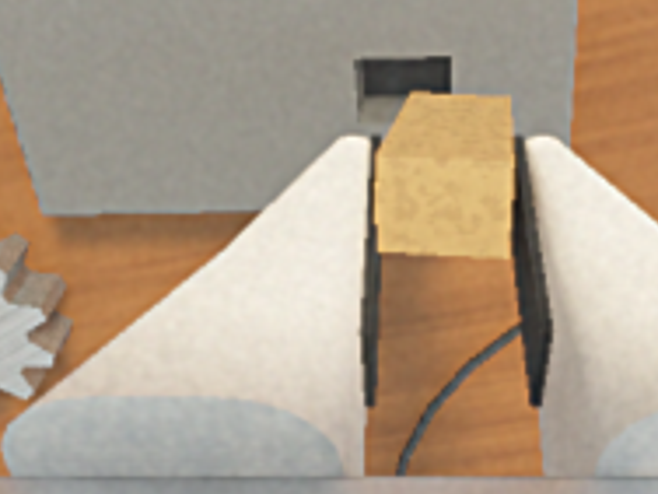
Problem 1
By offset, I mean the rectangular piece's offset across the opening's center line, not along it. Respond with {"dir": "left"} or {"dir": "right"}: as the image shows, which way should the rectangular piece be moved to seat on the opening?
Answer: {"dir": "left"}
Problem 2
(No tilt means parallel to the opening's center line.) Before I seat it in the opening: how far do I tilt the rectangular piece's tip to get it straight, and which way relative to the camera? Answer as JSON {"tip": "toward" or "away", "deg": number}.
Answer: {"tip": "toward", "deg": 14}
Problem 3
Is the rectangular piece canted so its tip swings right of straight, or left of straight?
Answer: Right
